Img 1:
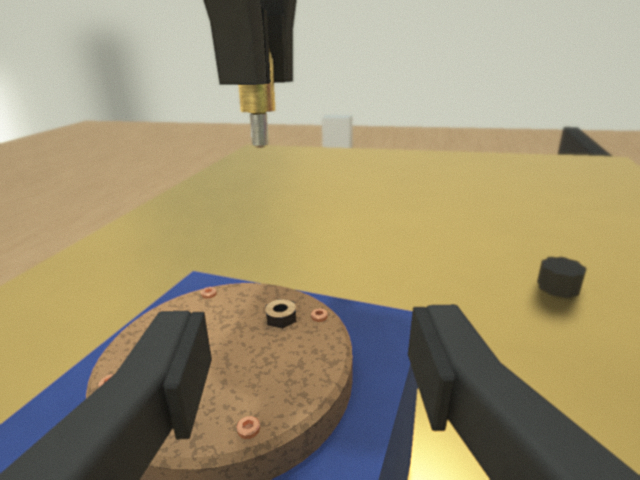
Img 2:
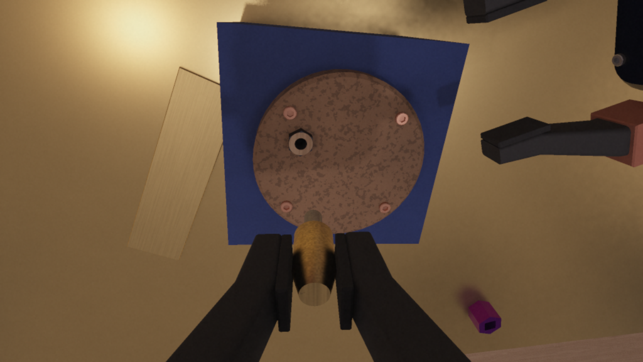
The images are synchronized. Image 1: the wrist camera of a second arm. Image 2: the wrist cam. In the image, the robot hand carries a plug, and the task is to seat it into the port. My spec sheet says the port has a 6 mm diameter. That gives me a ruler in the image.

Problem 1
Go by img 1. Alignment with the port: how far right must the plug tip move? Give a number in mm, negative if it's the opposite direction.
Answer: +1
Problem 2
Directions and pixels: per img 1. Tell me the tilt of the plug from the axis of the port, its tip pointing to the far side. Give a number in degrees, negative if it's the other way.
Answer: -5
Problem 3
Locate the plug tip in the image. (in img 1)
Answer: (260, 146)
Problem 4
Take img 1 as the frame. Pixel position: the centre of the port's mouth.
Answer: (280, 308)
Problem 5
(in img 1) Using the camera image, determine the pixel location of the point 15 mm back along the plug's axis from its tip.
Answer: (257, 97)
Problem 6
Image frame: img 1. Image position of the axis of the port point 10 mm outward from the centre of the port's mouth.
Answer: (278, 286)
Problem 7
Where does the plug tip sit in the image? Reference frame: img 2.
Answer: (313, 215)
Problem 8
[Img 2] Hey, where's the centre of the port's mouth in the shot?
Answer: (300, 144)
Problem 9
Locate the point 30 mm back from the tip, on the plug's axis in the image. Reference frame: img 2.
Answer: (314, 286)
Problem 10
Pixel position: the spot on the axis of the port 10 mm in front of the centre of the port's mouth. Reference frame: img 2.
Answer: (302, 151)
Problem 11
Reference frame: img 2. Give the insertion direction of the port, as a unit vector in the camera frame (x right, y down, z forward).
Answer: [-0.12, -0.44, 0.89]
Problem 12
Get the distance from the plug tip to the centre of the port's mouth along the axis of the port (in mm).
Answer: 62 mm
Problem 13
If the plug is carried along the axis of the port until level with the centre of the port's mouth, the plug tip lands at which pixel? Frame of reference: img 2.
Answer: (300, 147)
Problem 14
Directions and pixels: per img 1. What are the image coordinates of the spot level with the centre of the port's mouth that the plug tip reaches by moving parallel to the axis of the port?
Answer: (276, 307)
